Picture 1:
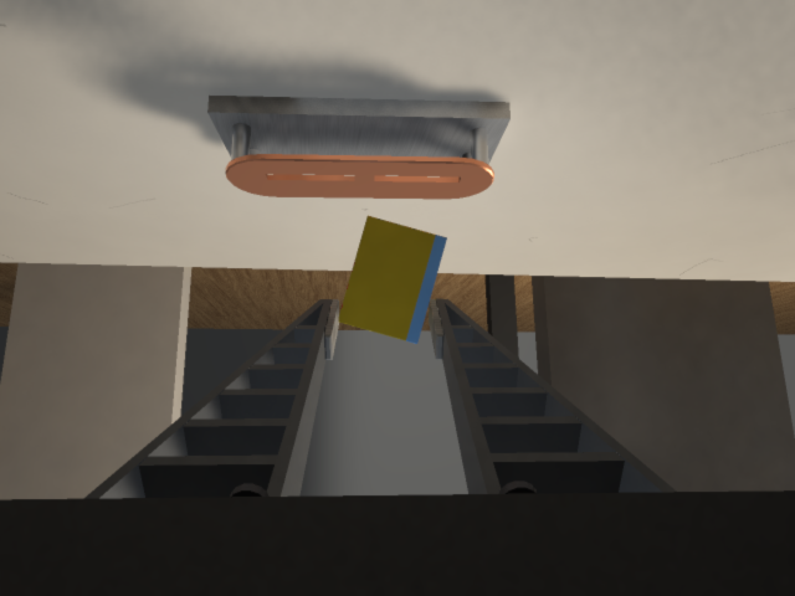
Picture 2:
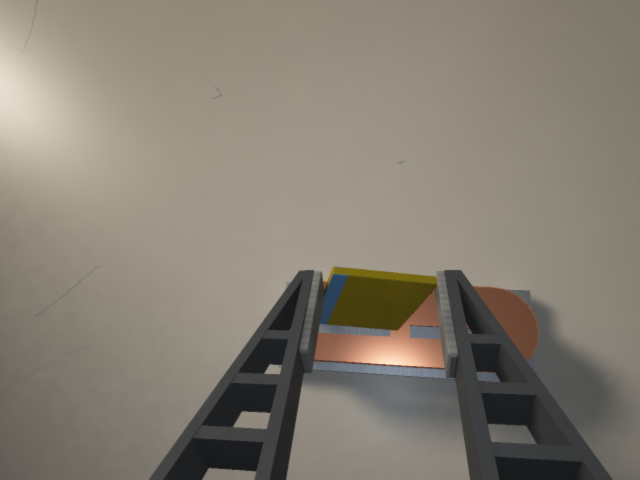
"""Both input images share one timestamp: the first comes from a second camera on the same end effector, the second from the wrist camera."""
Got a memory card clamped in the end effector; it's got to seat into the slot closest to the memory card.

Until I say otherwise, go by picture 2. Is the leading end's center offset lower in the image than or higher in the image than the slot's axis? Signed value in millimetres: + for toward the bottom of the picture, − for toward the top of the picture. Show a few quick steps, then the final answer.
Leading end at (356, 323), slot at (349, 328)
Gap along the axis ≈ 15.4 mm
Pushed straight in, it lands at (360, 330)
Its miss has a component of 2.9 px toward the bottom of the picture
Scale that way ≈ 3.18 px/mm
Offset = 2.9 / 3.18 = 0.9 mm
Answer: +0.9

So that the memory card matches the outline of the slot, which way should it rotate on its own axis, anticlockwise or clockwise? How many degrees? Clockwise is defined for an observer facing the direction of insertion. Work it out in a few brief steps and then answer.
Across its leading end, its midline runs from (314, 320) to (397, 327)
Matched to the slot, that would run from (314, 318) to (397, 328)
So it's rolled about 2° anticlockwise
Answer: Clockwise, 2 degrees

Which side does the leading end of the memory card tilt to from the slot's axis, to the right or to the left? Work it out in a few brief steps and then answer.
Leading end at (356, 323)
30 mm back along its center line: (383, 279)
If it were straight, that would be at (345, 303)
The difference has a component of 38.4 px to the right
At about 4.5 px/mm, that's 38.4 / 4.5 = 8.5 mm
Its tail end leans asin(8.5 / 30) = 16° that way, so its leading end points to the left
Answer: Left

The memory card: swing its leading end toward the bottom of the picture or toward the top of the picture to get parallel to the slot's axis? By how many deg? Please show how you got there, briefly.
Leading end at (356, 323)
30 mm back along its center line: (383, 279)
If it were straight, that would be at (345, 303)
The difference has a component of 25.1 px toward the top of the picture
At about 4.41 px/mm, that's 25.1 / 4.41 = 5.7 mm
Its tail end leans asin(5.7 / 30) = 11° that way, so its leading end points toward the bottom of the picture
Answer: Up, 11 degrees

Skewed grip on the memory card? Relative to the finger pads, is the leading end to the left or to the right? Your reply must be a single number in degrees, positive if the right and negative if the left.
-16

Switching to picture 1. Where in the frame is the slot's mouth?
(417, 179)

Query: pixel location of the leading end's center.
(407, 226)

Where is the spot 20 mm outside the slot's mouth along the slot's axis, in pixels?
(418, 242)

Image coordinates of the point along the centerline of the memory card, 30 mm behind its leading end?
(379, 326)

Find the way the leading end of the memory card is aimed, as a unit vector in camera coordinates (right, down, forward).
[0.27, -0.96, 0.02]

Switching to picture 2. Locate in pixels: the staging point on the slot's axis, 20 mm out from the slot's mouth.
(343, 318)

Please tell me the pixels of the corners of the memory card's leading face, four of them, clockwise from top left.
(314, 316), (397, 323), (397, 330), (314, 323)

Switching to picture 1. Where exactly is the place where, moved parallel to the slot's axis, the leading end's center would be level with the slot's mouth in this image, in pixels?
(406, 178)
